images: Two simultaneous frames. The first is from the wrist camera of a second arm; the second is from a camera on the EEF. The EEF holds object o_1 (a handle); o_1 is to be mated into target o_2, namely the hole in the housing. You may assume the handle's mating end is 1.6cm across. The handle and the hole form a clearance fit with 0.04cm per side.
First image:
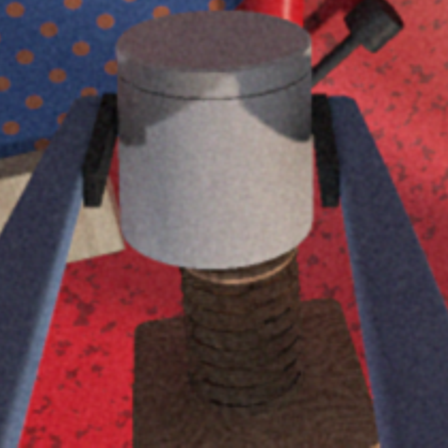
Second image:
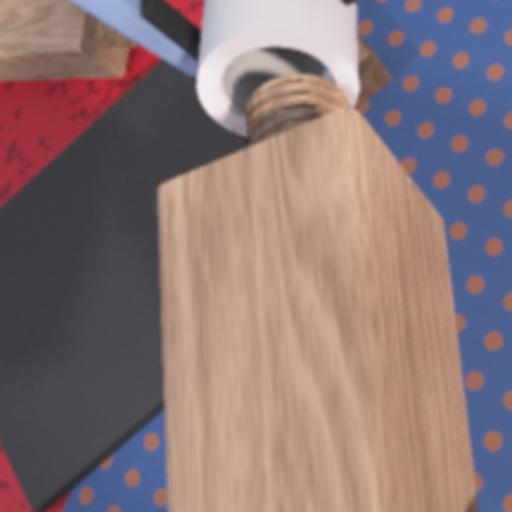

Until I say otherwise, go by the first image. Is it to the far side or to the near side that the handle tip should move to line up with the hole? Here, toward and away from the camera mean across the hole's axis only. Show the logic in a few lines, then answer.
The first image: leading end at [237, 242], hole at [216, 217]
The second image: leading end at [297, 108], hole at [278, 89]
Let g be the gap along the axis, d the offset away from the first image's camera, and s the offset to the right in the first image
s ≈ 2.6 mm
In the first image it looks 3.1 mm out along the axis: 0.89 g - 0.45 d = 3.1
In the second image it looks 2.8 mm out along the axis: 0.72 g + 0.57 d - 0.41 s = 2.8
Solving: g = 4.2 mm, d = 1.5 mm
Final answer: Near side
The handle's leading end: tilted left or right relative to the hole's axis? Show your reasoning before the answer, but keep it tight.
Leading end at [237, 242]
20 mm back along its center line: [247, 382]
If it were straight, that would be at [238, 386]
The difference has a component of 9.0 px right
At about 7.5 px/mm, that's 9.0 / 7.5 = 1.2 mm
Its back end leans asin(1.2 / 20) = 3° that way, so its leading end points left
Final answer: Left
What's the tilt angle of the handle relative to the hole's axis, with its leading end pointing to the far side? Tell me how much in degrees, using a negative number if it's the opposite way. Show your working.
Leading end at [237, 242]
20 mm back along its center line: [247, 382]
If it were straight, that would be at [238, 386]
The difference has a component of 3.4 px to the far side
At about 4.88 px/mm, that's 3.4 / 4.88 = 0.7 mm
Its back end leans asin(0.7 / 20) = 2° that way, so its leading end points to the near side
Final answer: -2
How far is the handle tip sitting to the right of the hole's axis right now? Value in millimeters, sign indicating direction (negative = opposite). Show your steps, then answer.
Leading end at [237, 242], hole at [216, 217]
Gap along the axis ≈ 4.2 mm
Pushed straight in, it lands at [236, 211]
Its miss has a component of 20.3 px right
Scale that way ≈ 7.69 px/mm
Offset = 20.3 / 7.69 = 2.6 mm
Final answer: 2.6
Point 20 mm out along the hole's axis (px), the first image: [218, 364]
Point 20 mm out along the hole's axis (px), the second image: [275, 190]
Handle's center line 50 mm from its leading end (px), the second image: [321, 404]
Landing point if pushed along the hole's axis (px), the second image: [298, 88]
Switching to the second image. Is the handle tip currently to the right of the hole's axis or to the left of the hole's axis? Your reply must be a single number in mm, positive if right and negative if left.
3.0
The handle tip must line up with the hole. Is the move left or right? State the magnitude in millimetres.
Left, 3.0 mm
